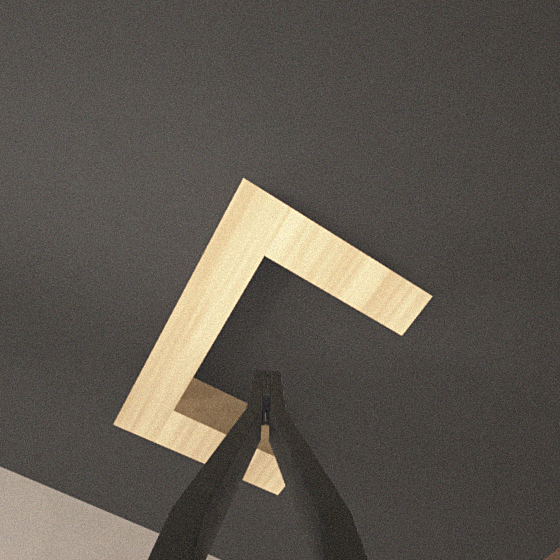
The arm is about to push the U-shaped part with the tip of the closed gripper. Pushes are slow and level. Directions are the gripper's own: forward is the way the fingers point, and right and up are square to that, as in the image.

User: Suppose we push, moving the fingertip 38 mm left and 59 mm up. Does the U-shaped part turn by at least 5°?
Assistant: No

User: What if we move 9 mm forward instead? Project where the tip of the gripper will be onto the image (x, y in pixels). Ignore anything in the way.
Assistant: [267, 374]
